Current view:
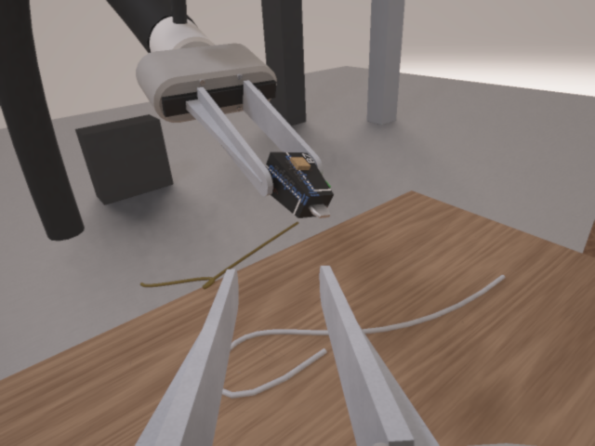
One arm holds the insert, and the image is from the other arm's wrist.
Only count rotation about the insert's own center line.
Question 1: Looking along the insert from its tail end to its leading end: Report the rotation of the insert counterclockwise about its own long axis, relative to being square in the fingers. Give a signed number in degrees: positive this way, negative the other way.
16

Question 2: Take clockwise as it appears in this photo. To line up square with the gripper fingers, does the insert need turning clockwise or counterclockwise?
counterclockwise

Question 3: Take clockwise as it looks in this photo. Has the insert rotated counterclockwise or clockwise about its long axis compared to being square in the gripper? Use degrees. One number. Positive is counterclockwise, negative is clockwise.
-16
